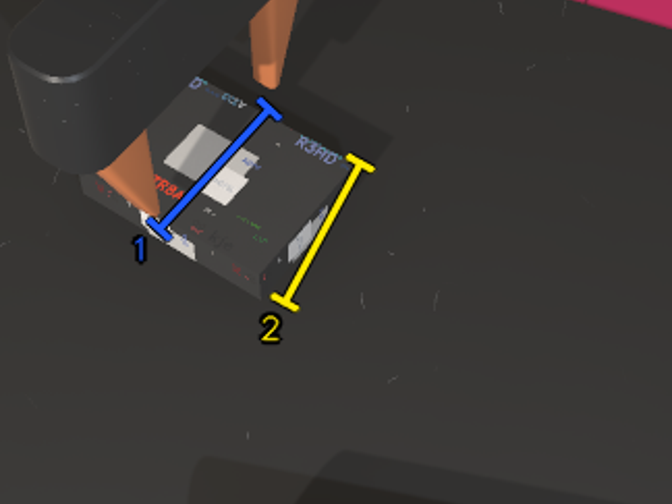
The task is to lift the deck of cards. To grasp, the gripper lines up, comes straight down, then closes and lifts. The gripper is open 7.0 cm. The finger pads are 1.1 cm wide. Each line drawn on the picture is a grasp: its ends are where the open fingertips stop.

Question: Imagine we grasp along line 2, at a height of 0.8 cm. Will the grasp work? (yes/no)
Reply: no
